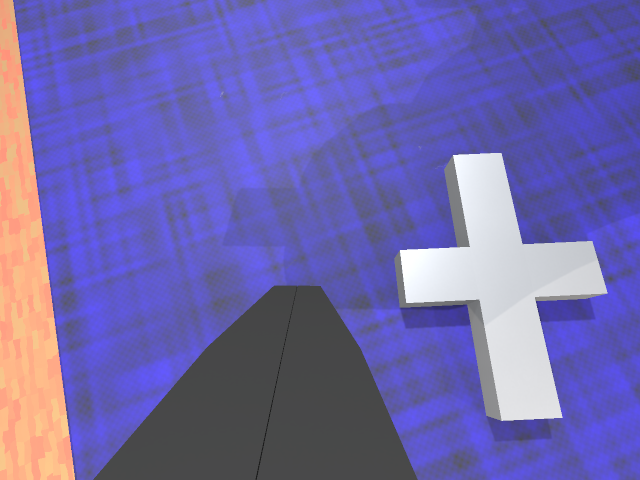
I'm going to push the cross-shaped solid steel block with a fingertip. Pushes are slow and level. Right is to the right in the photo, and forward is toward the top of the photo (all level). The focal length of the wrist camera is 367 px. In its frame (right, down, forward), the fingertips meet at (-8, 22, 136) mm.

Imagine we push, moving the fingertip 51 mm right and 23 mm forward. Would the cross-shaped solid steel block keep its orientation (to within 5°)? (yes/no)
no
